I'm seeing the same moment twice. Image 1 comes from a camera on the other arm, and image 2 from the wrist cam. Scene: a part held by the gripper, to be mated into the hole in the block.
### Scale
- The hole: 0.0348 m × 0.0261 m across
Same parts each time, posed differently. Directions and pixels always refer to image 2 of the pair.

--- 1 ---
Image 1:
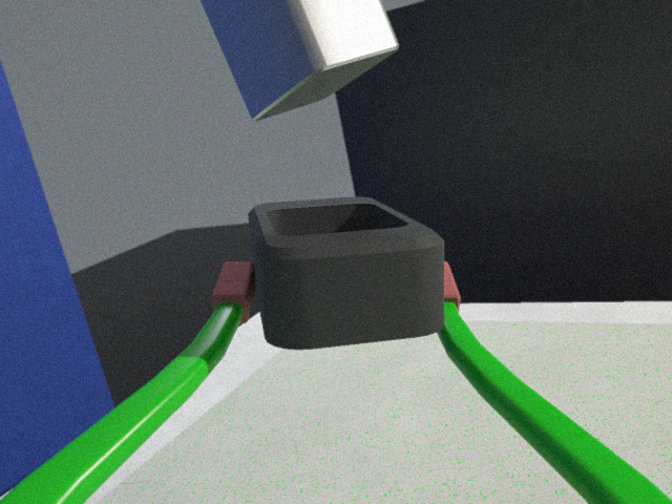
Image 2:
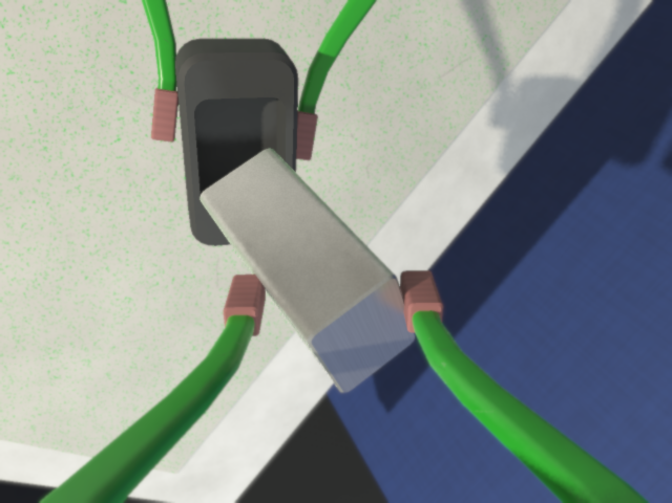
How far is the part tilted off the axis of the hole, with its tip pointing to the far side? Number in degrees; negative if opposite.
-14
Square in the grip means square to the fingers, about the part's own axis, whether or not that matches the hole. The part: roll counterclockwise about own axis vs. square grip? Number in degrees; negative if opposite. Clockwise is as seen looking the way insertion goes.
16
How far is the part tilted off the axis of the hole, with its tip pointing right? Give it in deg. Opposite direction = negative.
-16
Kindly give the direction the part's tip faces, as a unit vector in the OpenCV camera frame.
[-0.55, -0.60, 0.58]

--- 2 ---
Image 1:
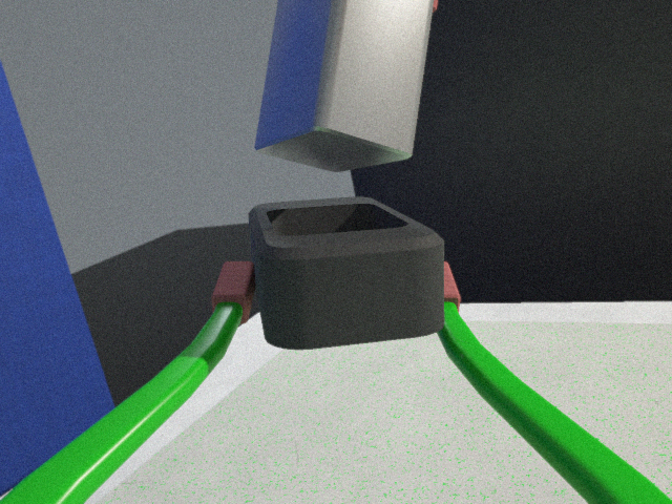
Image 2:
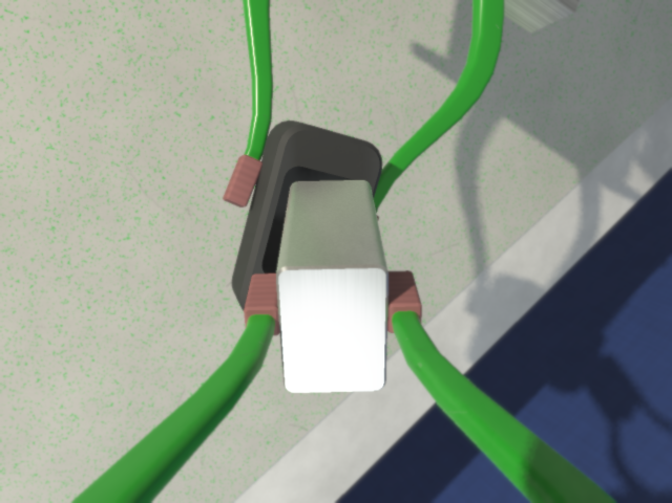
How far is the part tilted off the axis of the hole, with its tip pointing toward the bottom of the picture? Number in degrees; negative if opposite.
-9
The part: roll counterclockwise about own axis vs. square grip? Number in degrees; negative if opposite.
0
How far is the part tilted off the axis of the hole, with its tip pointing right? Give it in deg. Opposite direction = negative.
17
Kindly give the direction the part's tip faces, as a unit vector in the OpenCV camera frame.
[-0.02, -0.44, 0.90]

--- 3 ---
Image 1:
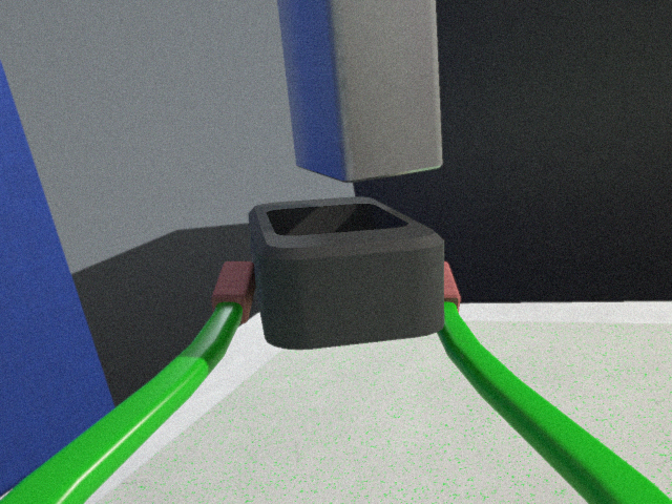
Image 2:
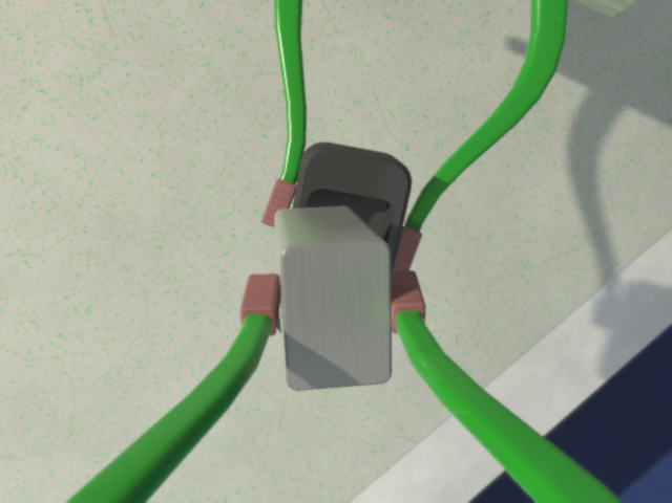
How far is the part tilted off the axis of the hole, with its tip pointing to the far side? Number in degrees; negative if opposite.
2
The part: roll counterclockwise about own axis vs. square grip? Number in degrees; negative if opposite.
0
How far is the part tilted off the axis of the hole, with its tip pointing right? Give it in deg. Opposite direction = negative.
-5
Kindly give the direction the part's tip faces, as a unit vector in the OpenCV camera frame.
[-0.12, -0.21, 0.97]

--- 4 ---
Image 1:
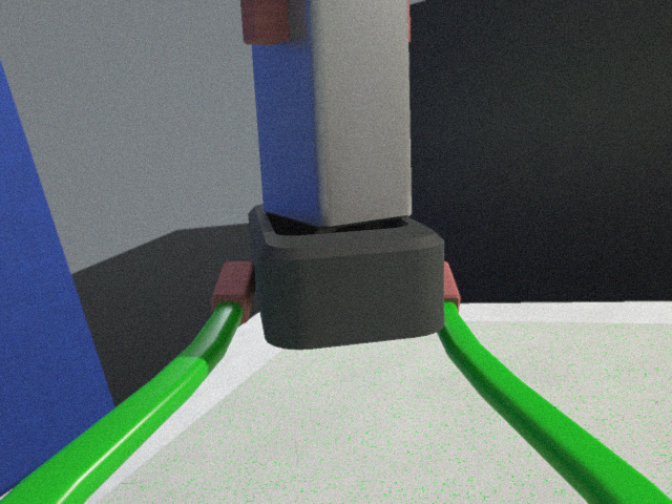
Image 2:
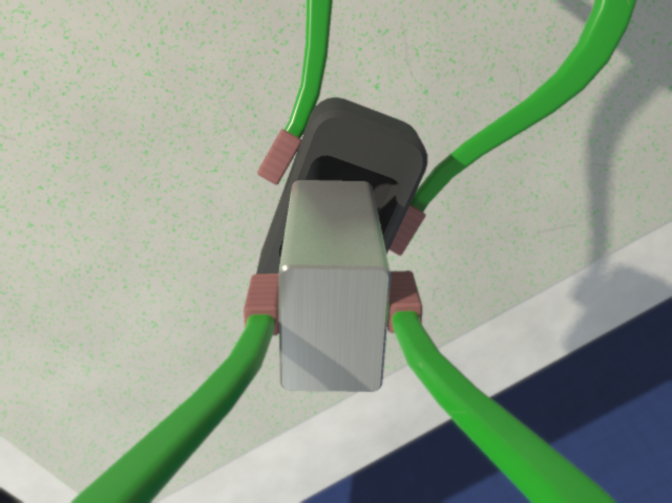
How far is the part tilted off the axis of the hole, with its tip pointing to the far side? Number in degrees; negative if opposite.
0
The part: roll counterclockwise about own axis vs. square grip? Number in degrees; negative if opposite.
-3
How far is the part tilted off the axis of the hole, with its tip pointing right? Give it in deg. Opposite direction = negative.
0
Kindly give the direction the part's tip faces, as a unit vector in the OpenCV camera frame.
[-0.02, -0.44, 0.90]

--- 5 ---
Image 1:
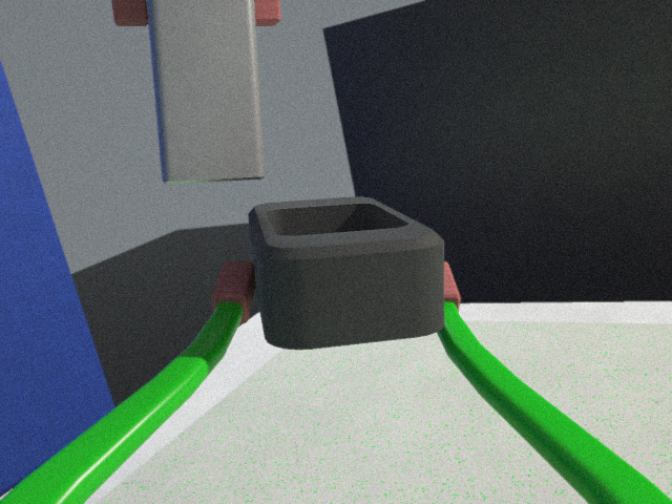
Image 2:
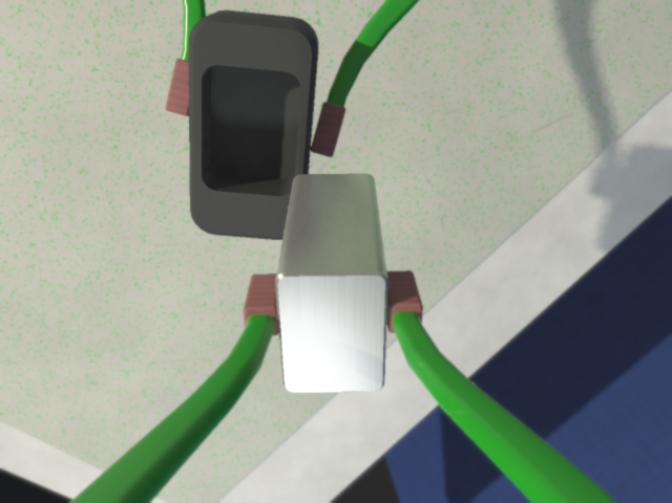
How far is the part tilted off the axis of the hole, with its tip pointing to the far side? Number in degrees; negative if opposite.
-4
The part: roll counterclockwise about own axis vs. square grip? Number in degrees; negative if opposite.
0
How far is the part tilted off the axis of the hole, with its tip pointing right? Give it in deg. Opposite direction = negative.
1
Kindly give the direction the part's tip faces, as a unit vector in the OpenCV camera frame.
[0.01, -0.49, 0.87]
